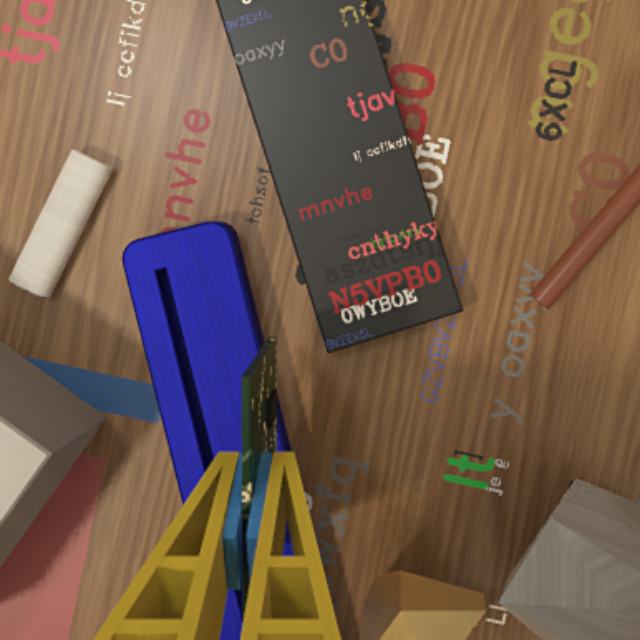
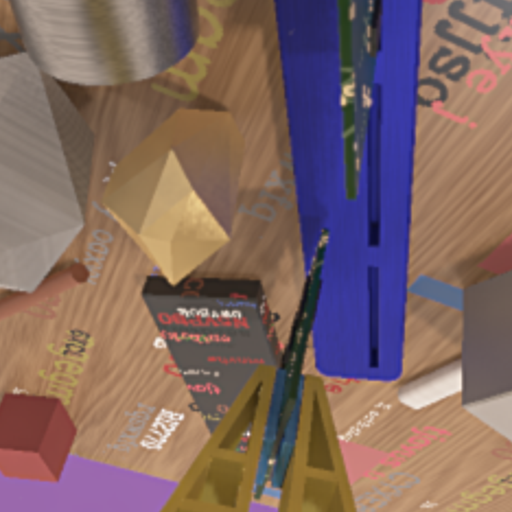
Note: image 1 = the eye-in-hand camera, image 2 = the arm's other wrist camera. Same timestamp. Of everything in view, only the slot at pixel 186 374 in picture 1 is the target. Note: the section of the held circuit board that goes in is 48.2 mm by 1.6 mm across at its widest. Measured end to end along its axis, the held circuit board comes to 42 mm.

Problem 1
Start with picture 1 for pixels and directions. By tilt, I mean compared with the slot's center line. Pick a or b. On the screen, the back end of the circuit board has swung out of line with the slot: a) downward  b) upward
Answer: a
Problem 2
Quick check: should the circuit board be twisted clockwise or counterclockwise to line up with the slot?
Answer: counterclockwise
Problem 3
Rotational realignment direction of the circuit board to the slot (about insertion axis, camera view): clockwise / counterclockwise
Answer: counterclockwise
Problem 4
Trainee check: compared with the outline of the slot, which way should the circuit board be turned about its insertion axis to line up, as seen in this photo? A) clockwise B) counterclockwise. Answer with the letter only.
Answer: B
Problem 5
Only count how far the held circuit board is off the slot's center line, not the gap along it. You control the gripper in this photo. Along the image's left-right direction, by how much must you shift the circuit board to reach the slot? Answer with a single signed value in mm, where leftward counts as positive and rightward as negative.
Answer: +20 mm
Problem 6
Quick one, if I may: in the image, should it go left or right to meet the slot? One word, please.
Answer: left
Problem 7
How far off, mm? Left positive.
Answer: -20 mm
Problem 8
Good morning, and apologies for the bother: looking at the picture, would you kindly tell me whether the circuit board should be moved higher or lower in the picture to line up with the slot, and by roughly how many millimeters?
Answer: Higher, by 15 mm
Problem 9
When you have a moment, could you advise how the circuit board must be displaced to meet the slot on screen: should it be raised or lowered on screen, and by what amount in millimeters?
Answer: Raised, 15 mm
